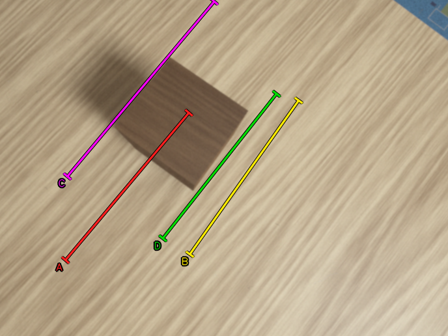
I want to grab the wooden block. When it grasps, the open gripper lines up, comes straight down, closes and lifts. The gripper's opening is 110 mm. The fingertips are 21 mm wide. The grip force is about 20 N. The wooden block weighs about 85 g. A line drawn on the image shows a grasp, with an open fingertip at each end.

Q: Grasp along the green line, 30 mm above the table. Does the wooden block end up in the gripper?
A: Yes
